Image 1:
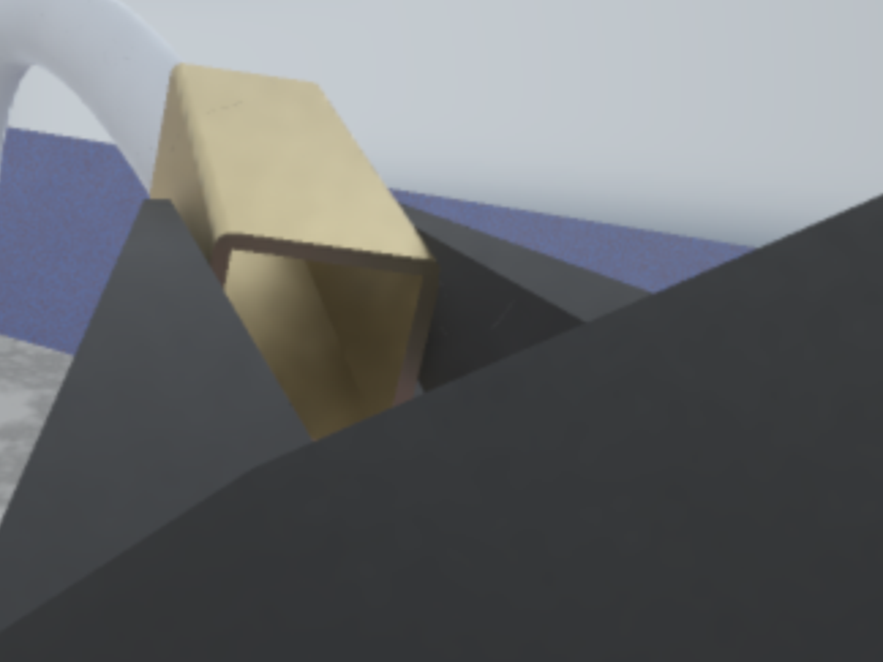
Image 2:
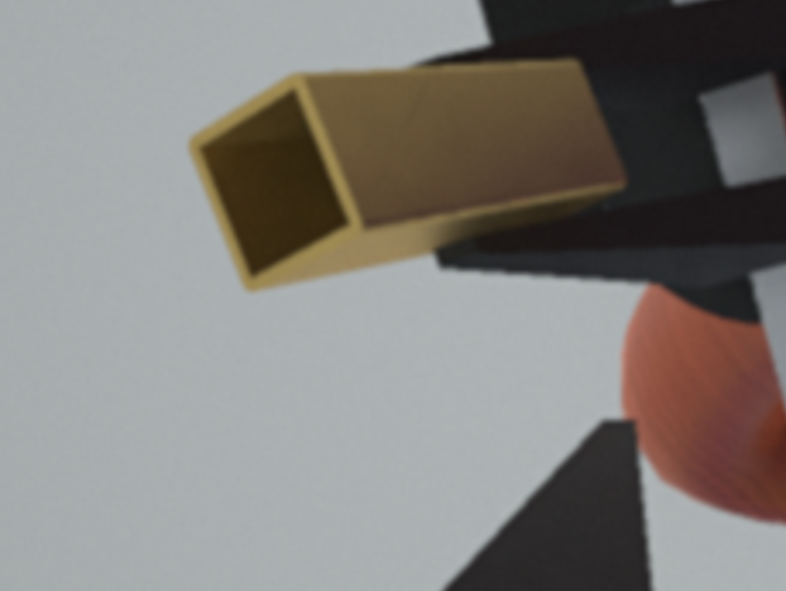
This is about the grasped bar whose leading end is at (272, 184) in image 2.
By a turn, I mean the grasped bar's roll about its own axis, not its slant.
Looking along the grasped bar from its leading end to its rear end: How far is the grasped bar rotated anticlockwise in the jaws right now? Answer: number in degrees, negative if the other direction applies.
8

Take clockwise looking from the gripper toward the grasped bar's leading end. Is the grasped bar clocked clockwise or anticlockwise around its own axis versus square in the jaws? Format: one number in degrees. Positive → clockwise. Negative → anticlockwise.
8

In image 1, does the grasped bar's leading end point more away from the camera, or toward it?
Away

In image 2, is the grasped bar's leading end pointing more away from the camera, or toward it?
Toward
